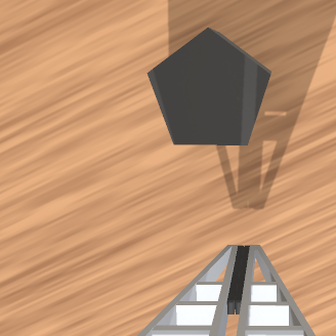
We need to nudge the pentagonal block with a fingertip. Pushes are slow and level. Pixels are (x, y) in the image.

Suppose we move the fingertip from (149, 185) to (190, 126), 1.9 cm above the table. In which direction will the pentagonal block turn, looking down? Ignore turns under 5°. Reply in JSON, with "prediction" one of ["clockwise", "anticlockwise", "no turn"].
{"prediction": "no turn"}
